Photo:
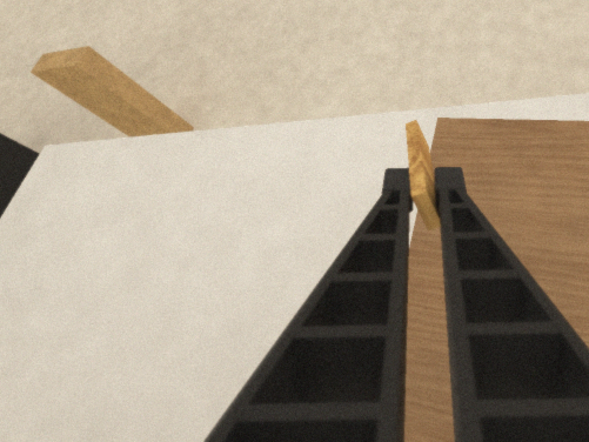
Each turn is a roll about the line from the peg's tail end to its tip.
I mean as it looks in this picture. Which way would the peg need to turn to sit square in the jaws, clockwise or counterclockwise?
Clockwise
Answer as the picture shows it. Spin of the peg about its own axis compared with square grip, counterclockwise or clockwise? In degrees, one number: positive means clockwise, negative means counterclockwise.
-21
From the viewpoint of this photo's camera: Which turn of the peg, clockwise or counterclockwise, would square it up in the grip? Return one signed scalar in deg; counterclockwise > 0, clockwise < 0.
-21
